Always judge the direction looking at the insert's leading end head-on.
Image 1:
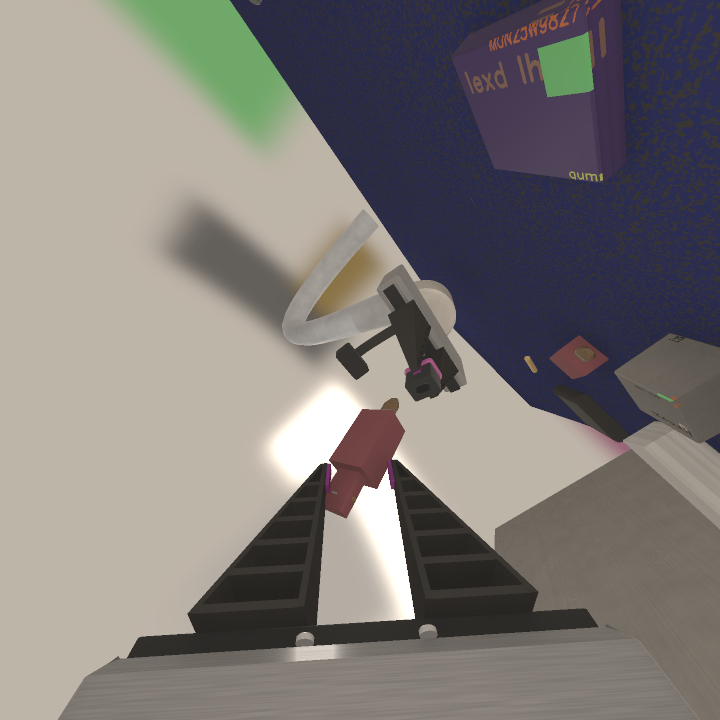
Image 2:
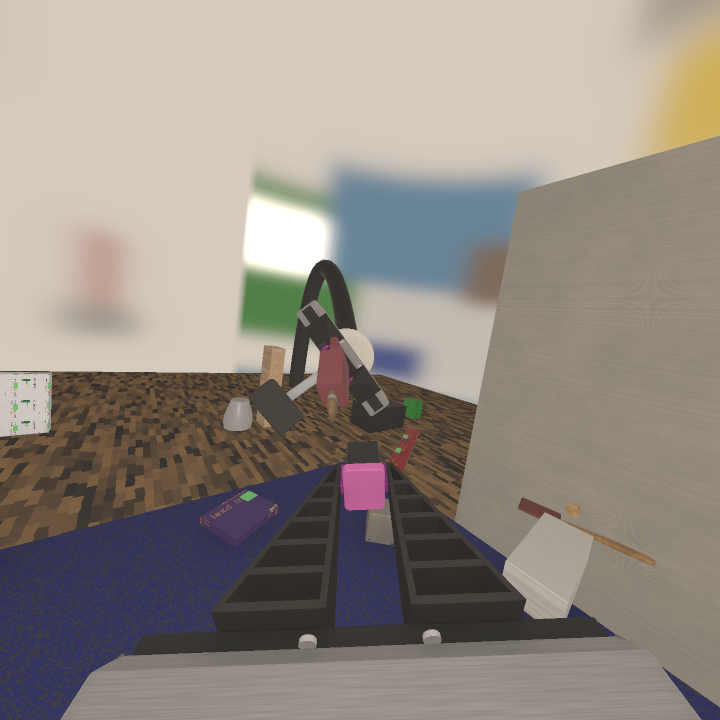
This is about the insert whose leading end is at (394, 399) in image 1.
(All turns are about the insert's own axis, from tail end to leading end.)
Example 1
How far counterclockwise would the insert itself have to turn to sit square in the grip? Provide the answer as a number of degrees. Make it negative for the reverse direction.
31

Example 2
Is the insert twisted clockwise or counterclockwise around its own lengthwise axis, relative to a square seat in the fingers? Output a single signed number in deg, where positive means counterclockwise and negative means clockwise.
-31
